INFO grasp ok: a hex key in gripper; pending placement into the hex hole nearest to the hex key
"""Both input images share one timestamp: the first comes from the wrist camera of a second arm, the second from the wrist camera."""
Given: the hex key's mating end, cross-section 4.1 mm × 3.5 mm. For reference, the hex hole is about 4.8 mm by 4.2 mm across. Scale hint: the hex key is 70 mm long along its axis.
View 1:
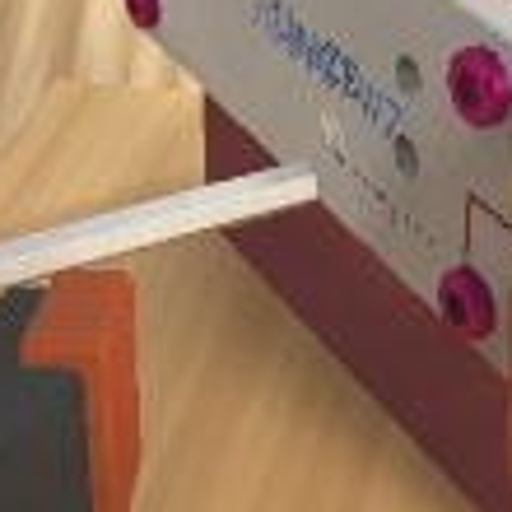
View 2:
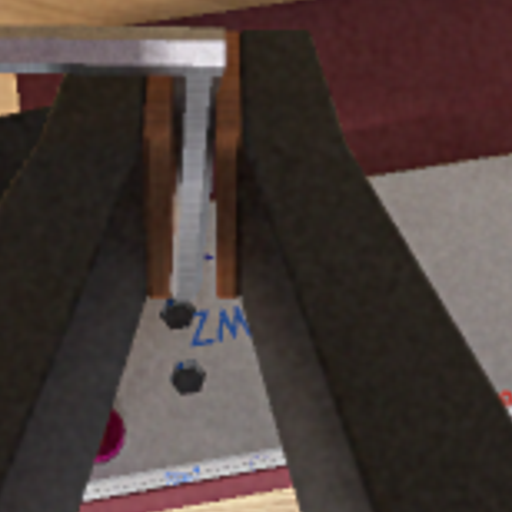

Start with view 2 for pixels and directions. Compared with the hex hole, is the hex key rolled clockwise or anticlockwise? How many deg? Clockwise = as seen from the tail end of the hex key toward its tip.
10 degrees clockwise

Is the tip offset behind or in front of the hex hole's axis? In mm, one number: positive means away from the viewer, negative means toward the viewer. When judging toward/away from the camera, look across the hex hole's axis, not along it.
0.4

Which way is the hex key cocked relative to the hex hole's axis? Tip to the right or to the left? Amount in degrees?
1 degree left

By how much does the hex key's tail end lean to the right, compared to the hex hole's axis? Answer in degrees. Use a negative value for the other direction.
1
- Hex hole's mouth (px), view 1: (406, 157)
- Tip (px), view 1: (309, 181)
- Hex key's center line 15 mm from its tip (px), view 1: (154, 224)
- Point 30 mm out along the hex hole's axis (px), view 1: (100, 250)
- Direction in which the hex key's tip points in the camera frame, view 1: [0.85, -0.26, 0.46]
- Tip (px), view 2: (185, 287)
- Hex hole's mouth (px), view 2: (177, 312)
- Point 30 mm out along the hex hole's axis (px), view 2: (175, 235)
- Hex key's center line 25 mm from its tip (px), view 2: (189, 220)
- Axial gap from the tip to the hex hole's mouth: 9.4 mm
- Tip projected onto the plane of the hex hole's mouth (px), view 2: (185, 309)
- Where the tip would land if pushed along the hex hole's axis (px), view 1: (400, 154)
